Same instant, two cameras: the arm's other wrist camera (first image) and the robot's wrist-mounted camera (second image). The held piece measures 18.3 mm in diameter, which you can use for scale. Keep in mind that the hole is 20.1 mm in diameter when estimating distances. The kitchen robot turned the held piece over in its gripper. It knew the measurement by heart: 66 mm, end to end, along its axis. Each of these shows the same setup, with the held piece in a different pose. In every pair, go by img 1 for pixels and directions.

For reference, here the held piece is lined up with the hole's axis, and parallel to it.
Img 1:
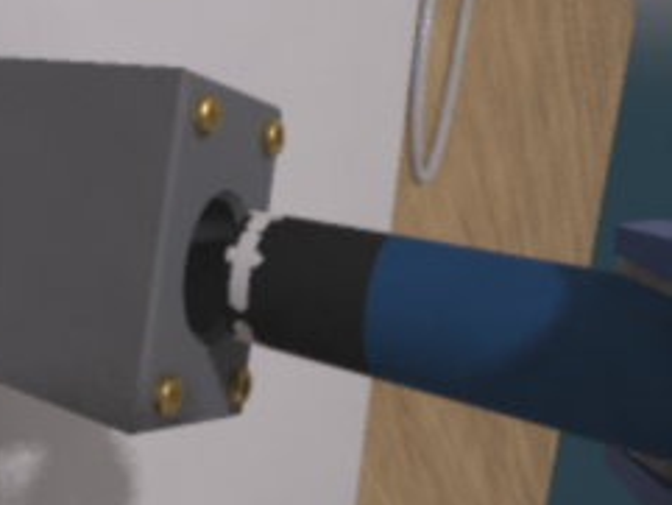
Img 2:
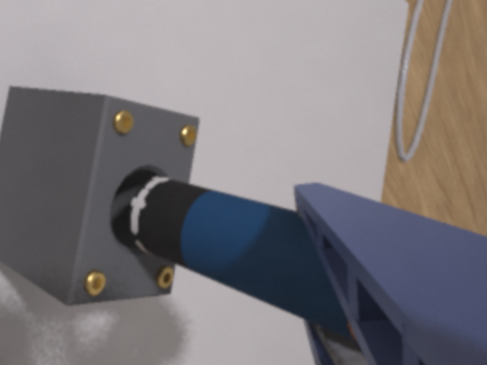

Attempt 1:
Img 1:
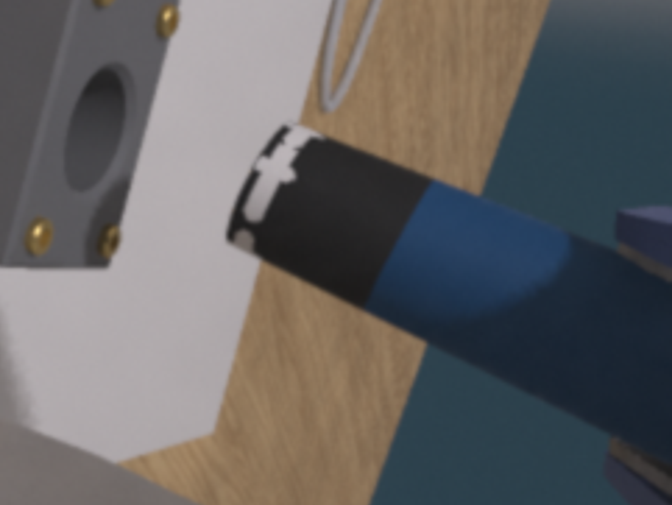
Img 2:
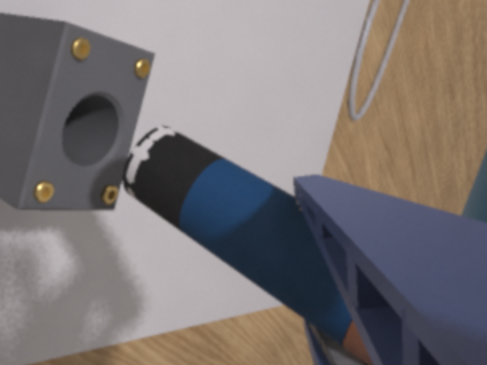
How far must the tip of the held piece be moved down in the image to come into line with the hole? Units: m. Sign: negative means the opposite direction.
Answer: -0.001
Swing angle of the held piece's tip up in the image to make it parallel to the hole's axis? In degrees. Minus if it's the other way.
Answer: -10
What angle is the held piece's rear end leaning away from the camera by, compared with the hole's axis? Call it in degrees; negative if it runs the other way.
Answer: 6
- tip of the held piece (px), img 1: [257, 182]
